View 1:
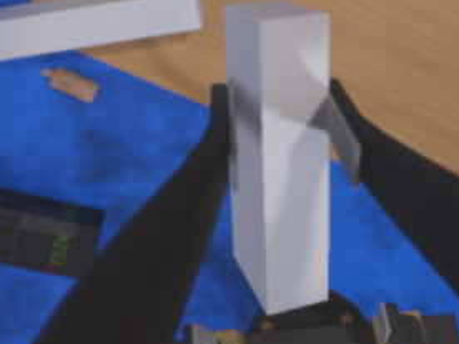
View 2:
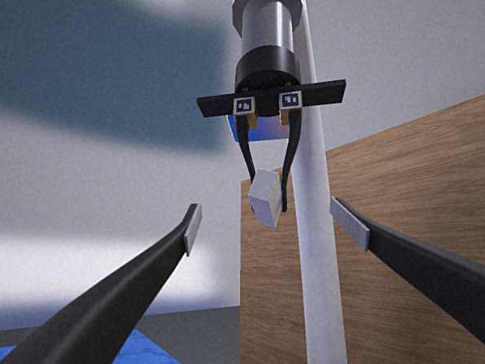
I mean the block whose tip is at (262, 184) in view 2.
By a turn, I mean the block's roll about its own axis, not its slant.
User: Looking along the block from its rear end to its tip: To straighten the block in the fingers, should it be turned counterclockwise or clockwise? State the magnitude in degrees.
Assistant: 18 degrees clockwise
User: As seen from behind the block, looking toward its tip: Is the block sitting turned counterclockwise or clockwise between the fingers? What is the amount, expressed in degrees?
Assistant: 18 degrees counterclockwise
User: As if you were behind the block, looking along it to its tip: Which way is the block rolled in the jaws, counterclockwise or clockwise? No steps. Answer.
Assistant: Counterclockwise
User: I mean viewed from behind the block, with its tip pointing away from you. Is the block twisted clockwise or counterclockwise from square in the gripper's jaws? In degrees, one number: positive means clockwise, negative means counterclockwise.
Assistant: -18
